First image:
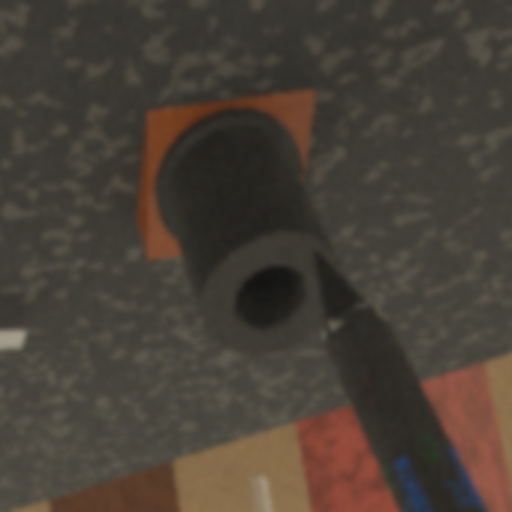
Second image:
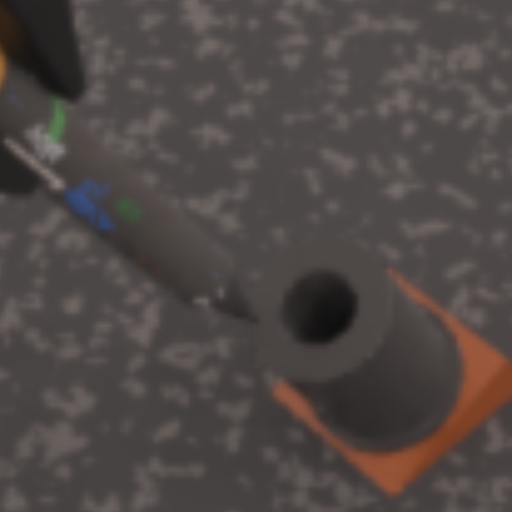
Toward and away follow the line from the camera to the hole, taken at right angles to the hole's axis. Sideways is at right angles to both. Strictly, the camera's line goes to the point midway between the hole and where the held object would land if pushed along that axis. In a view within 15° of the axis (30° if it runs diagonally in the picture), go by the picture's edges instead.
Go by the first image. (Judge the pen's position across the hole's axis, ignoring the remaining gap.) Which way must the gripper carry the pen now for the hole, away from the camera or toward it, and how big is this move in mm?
Away from the camera, 4.7 mm.

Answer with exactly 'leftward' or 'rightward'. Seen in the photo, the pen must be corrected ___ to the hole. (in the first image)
leftward
